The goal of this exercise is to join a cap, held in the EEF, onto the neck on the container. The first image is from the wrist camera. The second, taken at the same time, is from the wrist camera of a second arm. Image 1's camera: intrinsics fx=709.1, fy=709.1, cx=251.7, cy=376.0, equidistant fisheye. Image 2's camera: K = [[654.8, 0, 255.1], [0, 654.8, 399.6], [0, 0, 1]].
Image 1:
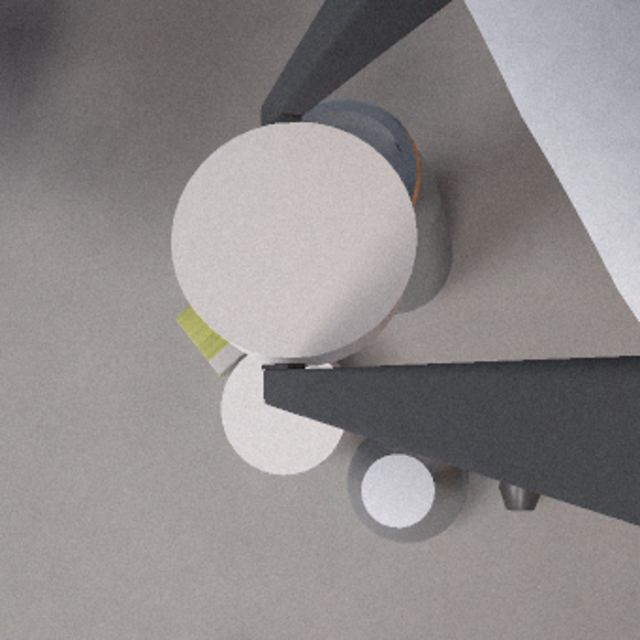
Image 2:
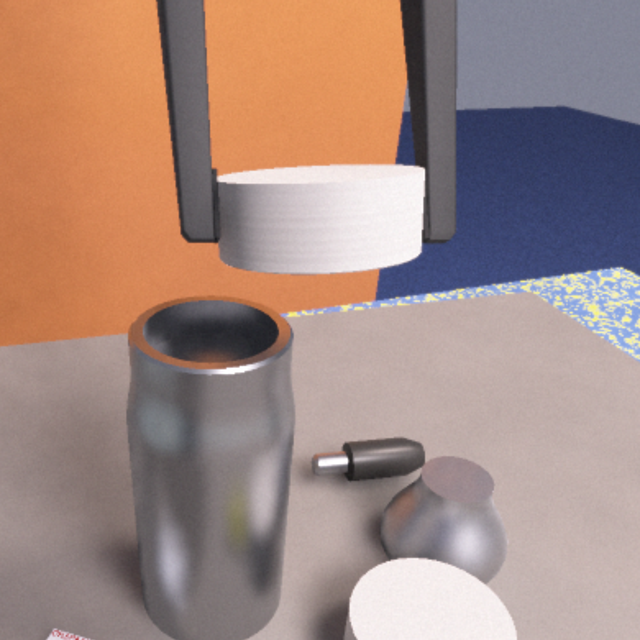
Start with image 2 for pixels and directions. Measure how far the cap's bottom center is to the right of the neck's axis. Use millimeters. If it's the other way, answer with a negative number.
24.9

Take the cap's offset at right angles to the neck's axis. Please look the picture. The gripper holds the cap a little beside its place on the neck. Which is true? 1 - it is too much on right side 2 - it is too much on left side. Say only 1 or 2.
1

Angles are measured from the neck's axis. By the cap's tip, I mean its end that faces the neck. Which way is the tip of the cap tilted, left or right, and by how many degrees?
Right, 5 degrees

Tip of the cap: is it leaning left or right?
Right.

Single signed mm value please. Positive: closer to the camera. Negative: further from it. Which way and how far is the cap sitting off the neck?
-2.0

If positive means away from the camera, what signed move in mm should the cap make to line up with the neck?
-2.0 mm

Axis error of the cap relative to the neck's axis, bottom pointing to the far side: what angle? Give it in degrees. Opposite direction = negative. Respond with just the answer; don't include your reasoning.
-10
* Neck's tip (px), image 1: (336, 173)
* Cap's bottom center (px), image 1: (299, 257)
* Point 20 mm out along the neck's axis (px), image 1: (315, 145)
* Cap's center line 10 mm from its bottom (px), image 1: (295, 244)
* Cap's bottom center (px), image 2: (318, 252)
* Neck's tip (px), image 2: (211, 328)
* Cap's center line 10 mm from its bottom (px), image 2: (318, 208)
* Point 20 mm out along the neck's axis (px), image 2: (210, 250)
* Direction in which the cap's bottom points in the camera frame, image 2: [0.05, 0.92, 0.39]
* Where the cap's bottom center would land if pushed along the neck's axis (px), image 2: (311, 329)
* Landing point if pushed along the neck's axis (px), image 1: (322, 274)
